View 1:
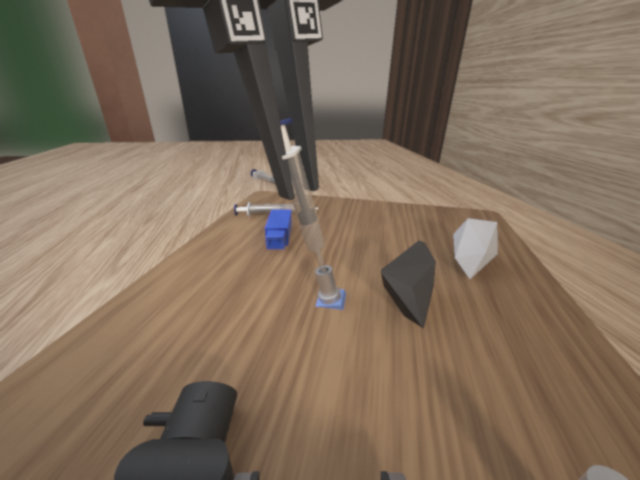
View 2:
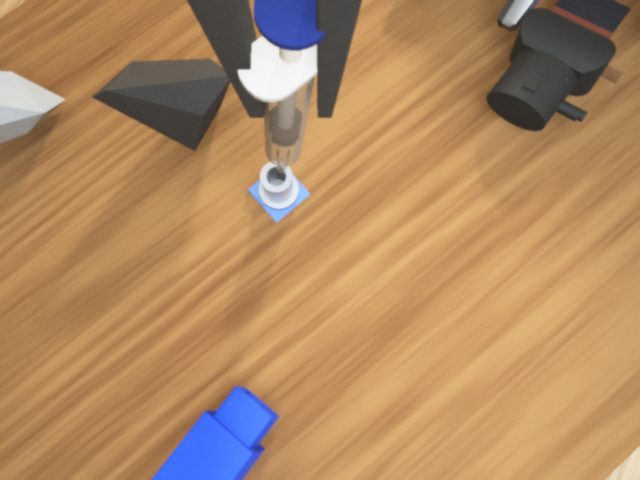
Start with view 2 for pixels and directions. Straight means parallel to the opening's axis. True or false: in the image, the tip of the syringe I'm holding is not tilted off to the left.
False
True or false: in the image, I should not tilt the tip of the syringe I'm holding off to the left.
True
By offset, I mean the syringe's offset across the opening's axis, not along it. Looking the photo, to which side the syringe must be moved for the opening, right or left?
Left
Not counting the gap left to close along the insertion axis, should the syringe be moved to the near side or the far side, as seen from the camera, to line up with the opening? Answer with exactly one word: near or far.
near
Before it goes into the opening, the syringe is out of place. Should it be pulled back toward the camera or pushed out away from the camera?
Pulled back
